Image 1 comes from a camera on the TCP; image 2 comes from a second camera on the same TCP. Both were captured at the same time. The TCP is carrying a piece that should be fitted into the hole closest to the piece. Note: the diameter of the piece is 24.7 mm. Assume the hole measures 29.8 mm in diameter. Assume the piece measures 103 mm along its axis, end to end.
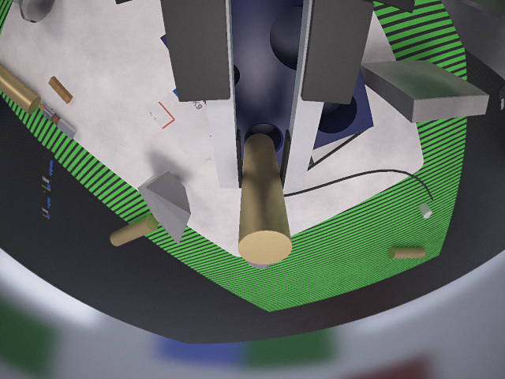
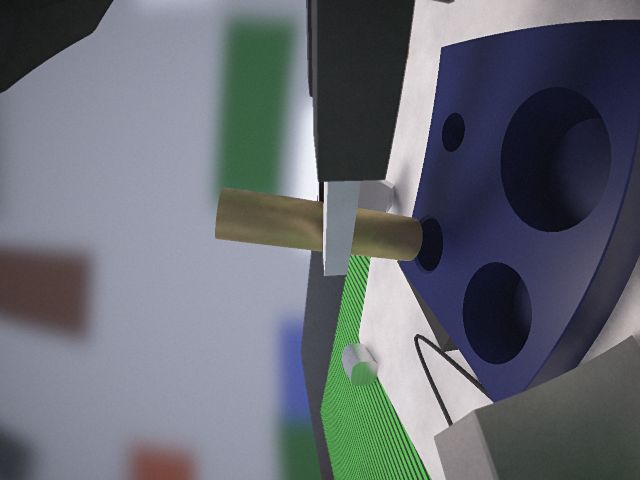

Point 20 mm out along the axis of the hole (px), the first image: [265, 153]
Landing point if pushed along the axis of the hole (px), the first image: [258, 141]
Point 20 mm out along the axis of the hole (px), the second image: [395, 243]
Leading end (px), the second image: [410, 239]
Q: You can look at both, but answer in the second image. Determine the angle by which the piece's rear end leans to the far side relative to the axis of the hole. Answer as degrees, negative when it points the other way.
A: -5
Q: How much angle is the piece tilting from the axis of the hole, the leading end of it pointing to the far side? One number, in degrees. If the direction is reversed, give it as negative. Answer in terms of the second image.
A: 5
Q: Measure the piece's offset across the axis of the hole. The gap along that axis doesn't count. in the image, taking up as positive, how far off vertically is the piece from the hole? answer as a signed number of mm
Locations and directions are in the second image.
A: +2.5 mm
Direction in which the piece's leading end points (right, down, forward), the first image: [0.00, -0.59, 0.81]
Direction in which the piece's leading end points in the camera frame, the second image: [0.96, 0.12, 0.26]
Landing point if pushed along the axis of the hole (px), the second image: [423, 240]
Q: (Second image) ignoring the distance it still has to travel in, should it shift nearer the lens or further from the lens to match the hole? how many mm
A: nearer the lens, 3.8 mm
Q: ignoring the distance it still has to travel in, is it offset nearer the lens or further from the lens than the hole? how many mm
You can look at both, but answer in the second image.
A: further from the lens, 3.8 mm
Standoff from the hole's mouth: 0.0090 m
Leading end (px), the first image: [259, 147]
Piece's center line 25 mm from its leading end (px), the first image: [260, 162]
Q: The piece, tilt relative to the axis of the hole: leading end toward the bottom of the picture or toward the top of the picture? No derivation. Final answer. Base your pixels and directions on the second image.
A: Down
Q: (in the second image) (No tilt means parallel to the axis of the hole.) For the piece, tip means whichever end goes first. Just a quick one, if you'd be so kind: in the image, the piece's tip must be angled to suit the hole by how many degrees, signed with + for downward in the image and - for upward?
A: -5°
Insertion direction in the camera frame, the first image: [-0.01, -0.68, 0.73]
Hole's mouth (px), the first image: [263, 140]
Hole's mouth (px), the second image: [426, 244]
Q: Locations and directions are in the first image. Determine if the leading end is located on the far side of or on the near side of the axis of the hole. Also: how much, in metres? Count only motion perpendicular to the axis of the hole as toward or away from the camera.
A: 0.0010 m to the far side
